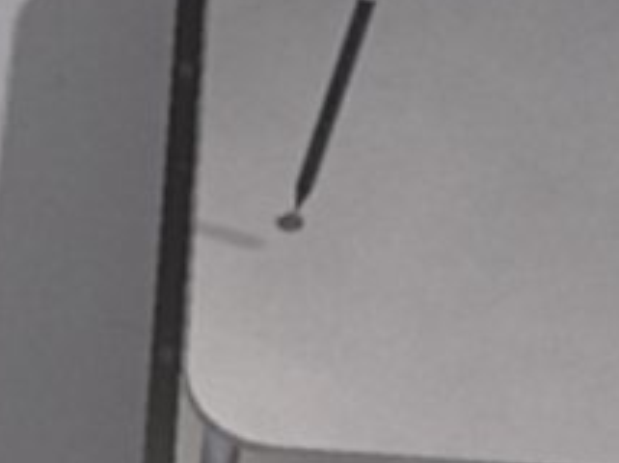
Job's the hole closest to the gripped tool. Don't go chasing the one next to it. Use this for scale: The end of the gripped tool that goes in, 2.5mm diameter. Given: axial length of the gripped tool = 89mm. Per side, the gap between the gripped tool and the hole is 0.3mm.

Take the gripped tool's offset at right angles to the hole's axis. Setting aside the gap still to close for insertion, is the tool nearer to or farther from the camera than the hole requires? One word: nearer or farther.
nearer
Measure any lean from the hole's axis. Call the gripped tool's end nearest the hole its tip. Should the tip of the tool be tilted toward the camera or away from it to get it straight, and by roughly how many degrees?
Away from the camera, 21°
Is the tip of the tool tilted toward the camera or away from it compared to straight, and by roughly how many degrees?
Toward the camera, 21°
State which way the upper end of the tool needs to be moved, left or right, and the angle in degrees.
Left, 10 degrees
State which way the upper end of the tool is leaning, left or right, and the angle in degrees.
Right, 10 degrees
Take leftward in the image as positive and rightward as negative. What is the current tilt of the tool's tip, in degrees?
10°
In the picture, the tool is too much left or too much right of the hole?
Too much right
